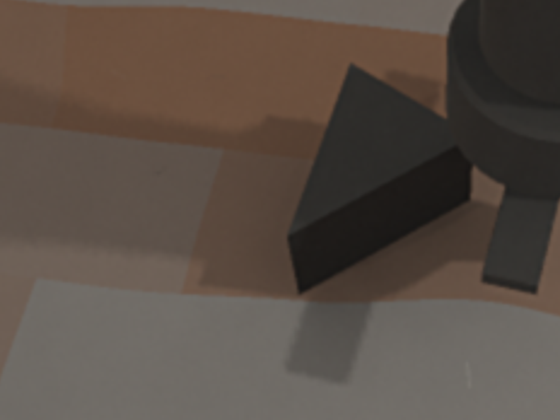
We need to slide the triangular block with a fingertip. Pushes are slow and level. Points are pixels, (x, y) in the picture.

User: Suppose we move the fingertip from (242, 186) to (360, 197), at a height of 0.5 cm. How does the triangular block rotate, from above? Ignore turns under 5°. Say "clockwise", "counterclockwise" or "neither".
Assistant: neither
